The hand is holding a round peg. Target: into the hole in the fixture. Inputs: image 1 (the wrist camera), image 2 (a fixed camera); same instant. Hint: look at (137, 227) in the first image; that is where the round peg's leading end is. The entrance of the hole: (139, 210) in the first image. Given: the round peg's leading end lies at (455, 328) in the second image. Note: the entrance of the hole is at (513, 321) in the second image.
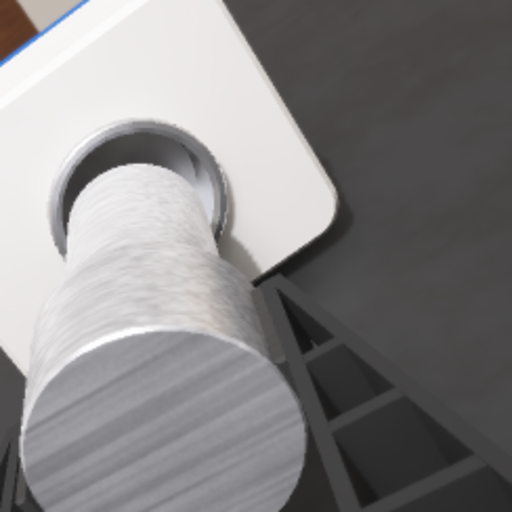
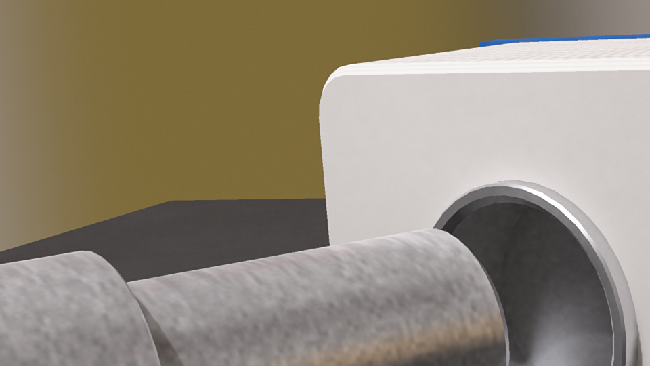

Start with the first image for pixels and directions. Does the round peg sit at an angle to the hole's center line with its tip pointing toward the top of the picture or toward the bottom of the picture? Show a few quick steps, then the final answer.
Tip at (137, 227)
50 mm back along its center line: (149, 335)
If it were straight, that would be at (195, 306)
The difference has a component of 28.8 px toward the bottom of the picture
At about 5.3 px/mm, that's 28.8 / 5.3 = 5.4 mm
Its rear end leans asin(5.4 / 50) = 6° that way, so its tip points toward the top of the picture
Final answer: Up
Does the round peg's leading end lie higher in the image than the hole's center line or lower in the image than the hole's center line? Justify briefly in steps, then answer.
Tip at (137, 227), hole at (139, 210)
Gap along the axis ≈ 9.9 mm
Pushed straight in, it lands at (128, 215)
Its miss has a component of 4.2 px toward the bottom of the picture
Scale that way ≈ 4.15 px/mm
Offset = 4.2 / 4.15 = 1.0 mm
Final answer: Lower
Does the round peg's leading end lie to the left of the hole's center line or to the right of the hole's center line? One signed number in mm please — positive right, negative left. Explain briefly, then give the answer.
Tip at (137, 227), hole at (139, 210)
Gap along the axis ≈ 9.9 mm
Pushed straight in, it lands at (128, 215)
Its miss has a component of 10.5 px left
Scale that way ≈ 4.22 px/mm
Offset = 10.5 / 4.22 = 2.5 mm
Final answer: -2.5
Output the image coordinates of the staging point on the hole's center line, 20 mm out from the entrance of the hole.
(158, 235)
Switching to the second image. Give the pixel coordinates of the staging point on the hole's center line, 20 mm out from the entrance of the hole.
(419, 349)
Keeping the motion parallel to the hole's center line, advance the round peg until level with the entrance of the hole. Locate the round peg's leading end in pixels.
(500, 315)
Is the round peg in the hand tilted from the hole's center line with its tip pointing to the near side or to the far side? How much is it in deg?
10 degrees to the near side
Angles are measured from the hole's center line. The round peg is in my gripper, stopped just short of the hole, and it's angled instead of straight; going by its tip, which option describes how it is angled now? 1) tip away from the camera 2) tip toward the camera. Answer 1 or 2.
2
